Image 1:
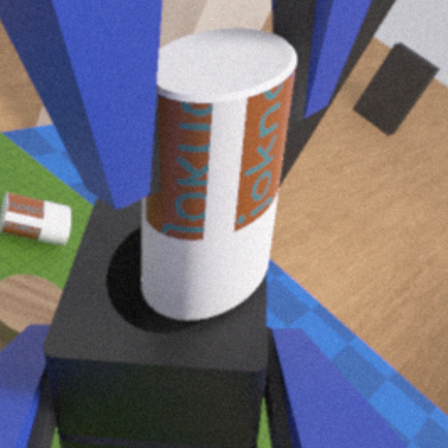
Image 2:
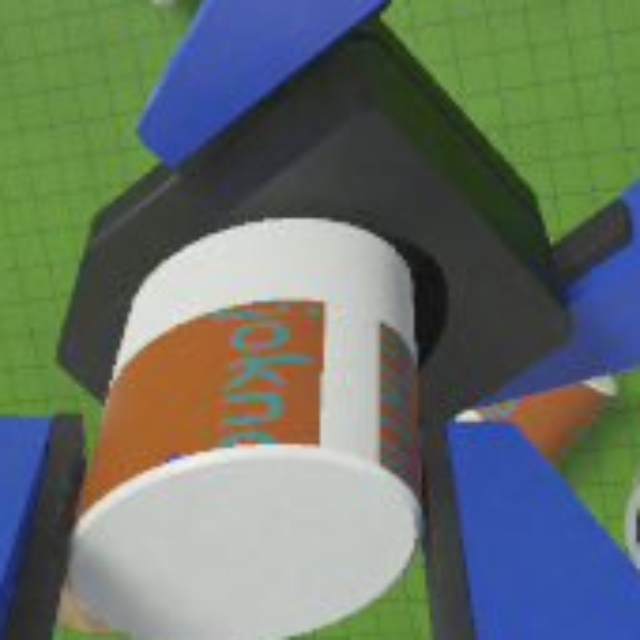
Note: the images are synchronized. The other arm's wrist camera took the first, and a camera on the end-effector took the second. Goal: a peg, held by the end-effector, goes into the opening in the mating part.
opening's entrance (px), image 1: x=168, y=269
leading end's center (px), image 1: x=207, y=268
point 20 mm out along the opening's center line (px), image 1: x=167, y=168
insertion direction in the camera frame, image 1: [-0.01, 0.81, 0.58]
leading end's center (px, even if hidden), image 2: x=270, y=305
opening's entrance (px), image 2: x=314, y=342
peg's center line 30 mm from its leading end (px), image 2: x=247, y=497
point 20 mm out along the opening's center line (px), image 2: x=314, y=466
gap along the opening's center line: 0.6 mm
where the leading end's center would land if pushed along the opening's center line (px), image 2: x=270, y=301
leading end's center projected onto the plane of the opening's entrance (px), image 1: x=206, y=271
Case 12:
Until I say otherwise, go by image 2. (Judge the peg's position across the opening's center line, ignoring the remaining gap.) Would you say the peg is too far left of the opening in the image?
Yes
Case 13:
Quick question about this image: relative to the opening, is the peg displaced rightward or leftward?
It's displaced leftward.
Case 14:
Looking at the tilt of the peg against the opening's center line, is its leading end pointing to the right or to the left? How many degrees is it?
right, 2 degrees
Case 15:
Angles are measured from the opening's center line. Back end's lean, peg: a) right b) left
b
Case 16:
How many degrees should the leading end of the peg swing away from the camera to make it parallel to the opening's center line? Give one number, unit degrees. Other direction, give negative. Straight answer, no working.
-1
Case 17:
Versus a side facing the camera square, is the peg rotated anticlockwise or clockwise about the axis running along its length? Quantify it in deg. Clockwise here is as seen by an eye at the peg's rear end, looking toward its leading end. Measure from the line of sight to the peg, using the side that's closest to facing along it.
anticlockwise, 24 degrees
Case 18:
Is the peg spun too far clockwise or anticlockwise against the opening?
clockwise
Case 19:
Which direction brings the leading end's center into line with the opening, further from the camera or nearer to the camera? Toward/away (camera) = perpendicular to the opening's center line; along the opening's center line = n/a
further
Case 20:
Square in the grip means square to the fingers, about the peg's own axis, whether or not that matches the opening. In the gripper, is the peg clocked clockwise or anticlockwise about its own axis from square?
anticlockwise
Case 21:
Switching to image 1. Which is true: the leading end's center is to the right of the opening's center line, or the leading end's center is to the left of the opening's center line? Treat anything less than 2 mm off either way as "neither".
right
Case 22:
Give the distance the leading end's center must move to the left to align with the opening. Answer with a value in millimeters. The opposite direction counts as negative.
6.5
